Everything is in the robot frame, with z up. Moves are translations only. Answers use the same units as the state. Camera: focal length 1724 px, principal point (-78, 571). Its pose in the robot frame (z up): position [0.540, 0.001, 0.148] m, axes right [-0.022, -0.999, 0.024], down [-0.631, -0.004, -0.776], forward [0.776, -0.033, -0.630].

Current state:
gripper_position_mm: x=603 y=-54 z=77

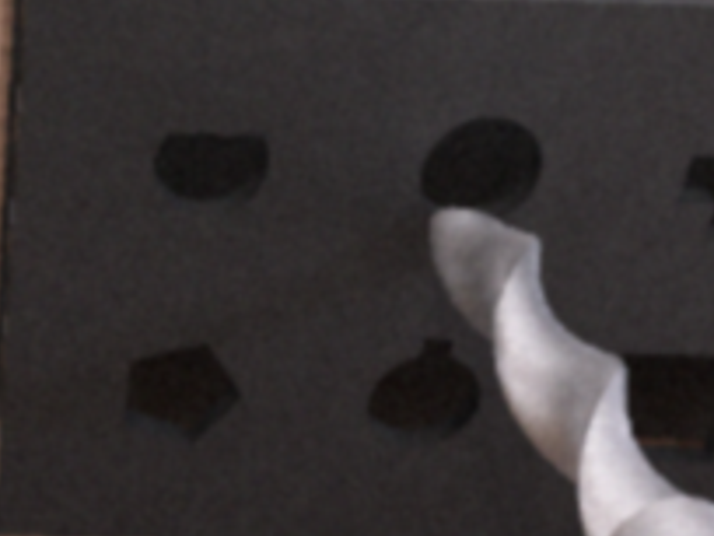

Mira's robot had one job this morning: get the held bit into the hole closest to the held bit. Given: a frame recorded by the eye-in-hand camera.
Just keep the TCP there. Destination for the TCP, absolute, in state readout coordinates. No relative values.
x=603 y=-54 z=77
